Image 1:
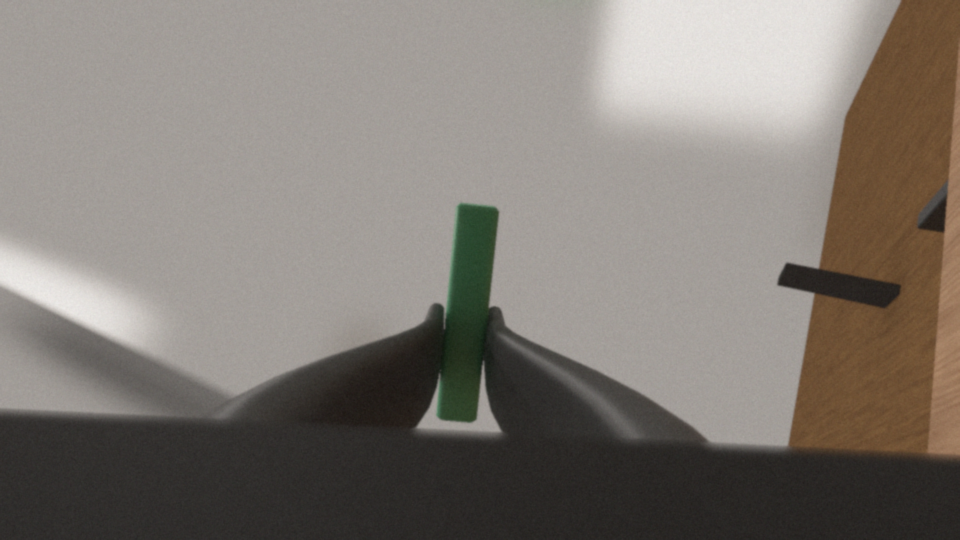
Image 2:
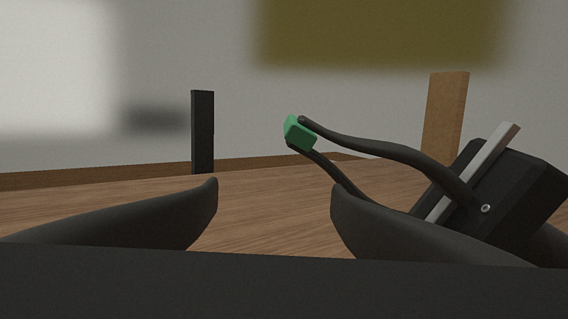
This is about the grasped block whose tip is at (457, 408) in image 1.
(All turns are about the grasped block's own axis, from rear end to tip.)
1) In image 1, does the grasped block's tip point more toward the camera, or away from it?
away
